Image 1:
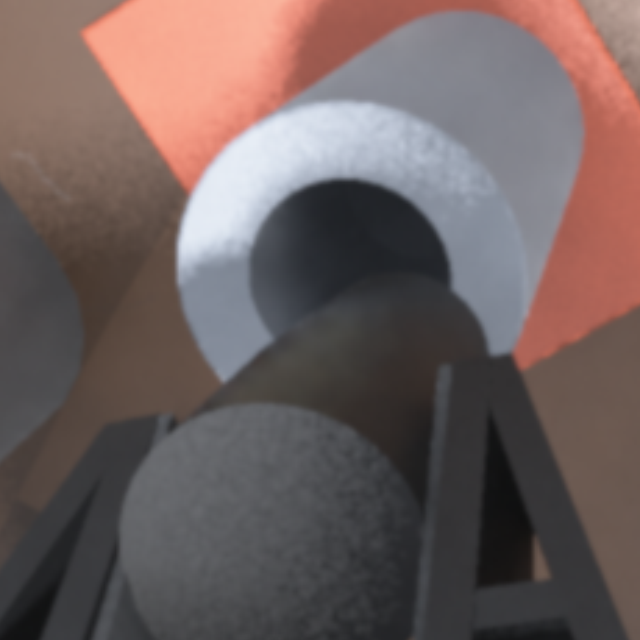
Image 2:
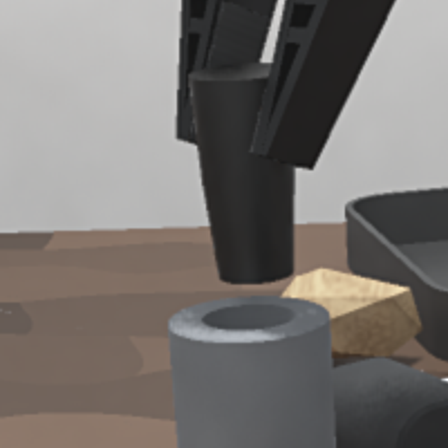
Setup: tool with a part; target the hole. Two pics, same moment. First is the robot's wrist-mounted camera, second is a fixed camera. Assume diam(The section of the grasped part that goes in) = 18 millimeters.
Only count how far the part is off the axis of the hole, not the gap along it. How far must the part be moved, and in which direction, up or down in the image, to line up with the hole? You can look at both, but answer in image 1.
5 mm up
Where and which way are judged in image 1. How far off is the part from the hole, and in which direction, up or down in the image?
5 mm down
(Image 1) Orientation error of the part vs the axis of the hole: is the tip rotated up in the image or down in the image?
Down
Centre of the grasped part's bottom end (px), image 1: [402, 357]
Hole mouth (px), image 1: [349, 279]
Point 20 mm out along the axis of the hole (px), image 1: [291, 354]
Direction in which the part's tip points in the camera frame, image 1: [0.12, -0.22, 0.97]
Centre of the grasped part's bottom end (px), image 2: [256, 274]
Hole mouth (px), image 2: [248, 317]
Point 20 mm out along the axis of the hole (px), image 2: [242, 214]
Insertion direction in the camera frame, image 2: [0.05, 0.92, 0.38]
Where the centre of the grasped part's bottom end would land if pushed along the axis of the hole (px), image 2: [258, 306]
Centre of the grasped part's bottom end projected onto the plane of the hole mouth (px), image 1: [416, 333]
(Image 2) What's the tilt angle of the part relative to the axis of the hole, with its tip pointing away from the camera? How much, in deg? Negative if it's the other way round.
1.3
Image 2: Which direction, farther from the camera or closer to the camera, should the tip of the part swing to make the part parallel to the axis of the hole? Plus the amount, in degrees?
Closer, 1.3°
